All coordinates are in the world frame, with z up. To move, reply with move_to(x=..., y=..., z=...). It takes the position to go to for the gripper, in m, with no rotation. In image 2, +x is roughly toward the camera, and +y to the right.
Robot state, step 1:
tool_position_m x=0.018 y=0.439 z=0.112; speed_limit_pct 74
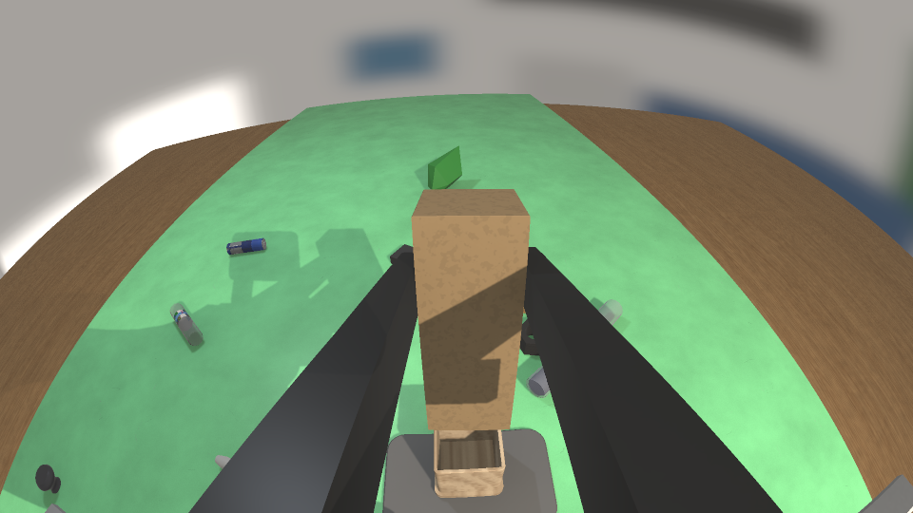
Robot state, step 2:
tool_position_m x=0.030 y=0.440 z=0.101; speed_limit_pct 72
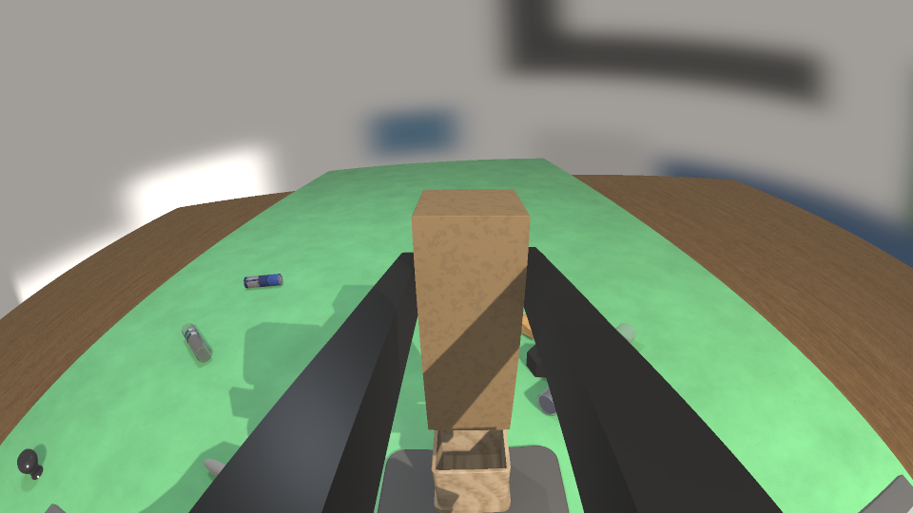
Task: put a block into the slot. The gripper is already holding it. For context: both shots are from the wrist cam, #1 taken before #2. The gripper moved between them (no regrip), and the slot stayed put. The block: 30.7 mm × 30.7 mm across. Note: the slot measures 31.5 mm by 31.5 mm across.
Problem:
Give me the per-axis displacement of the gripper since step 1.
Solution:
x=0.012 y=0.001 z=-0.011

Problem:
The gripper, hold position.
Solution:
move_to(x=0.030, y=0.440, z=0.101)

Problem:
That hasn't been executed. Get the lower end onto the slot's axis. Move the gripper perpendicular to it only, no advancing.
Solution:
move_to(x=0.027, y=0.440, z=0.101)

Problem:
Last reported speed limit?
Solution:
72%
